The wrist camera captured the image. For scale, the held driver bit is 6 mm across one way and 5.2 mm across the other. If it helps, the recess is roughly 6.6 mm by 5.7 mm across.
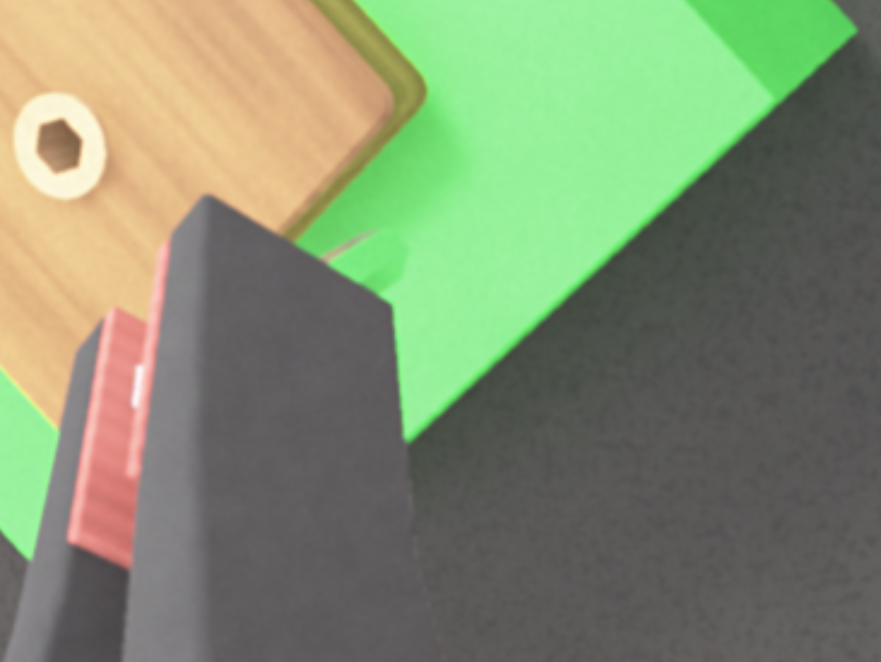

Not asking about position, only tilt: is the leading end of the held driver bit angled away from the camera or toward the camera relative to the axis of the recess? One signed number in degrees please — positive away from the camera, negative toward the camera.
3

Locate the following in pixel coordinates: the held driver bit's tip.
(382, 255)

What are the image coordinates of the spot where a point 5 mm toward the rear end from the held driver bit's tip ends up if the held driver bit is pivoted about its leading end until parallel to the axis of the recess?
(363, 266)

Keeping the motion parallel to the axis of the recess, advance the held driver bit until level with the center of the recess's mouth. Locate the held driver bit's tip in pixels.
(409, 238)

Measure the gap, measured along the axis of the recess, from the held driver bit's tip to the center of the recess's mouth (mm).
8 mm

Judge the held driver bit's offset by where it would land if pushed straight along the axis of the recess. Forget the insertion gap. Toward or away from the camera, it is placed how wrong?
Too much toward the camera

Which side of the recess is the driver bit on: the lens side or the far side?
the lens side

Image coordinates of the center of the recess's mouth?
(59, 146)

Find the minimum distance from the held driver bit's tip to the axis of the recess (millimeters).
41 mm
